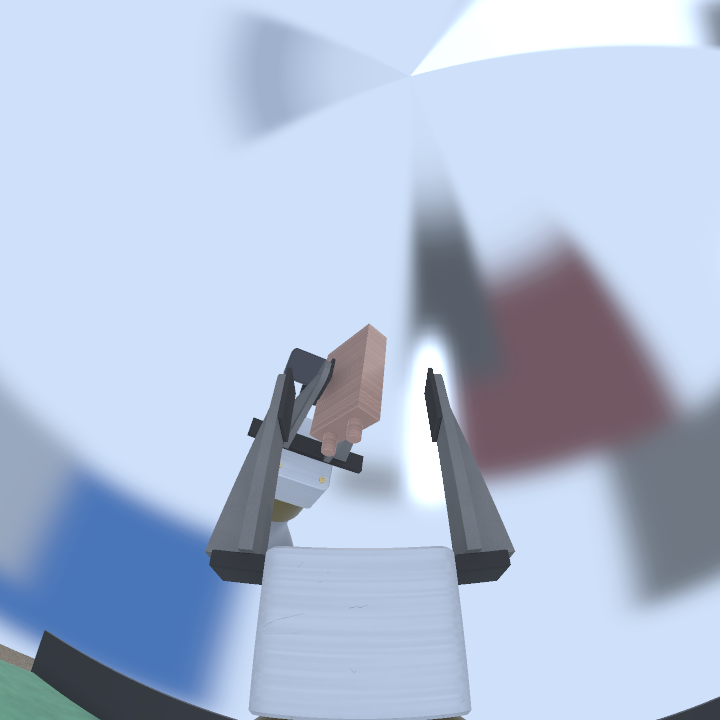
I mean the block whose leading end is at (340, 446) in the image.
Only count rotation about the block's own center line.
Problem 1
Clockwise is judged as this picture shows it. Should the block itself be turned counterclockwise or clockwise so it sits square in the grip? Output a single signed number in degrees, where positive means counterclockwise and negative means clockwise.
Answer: +19
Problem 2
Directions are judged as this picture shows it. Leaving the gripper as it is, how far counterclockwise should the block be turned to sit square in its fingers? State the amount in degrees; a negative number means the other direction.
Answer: +19
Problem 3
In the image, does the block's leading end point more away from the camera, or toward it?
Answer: toward
